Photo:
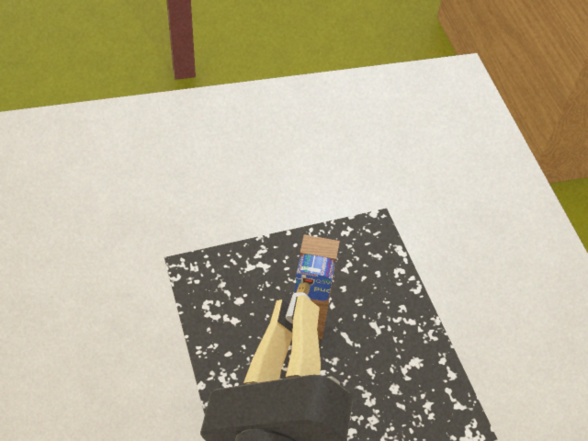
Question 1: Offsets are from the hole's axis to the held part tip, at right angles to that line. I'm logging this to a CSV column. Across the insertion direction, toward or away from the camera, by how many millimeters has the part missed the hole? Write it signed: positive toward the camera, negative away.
-4.5
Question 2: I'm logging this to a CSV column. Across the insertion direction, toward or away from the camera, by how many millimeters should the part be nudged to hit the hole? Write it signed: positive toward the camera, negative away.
4.5
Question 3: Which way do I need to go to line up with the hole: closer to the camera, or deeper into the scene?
Closer to the camera.
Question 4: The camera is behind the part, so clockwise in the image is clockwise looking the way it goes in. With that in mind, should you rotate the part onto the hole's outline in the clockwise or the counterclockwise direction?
Rotate it in the clockwise direction.
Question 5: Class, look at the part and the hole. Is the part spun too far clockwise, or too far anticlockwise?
anticlockwise
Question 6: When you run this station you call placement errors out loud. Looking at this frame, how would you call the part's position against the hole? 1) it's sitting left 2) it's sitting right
1
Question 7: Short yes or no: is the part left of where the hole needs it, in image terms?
Yes
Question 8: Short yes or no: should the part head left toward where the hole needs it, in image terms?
No
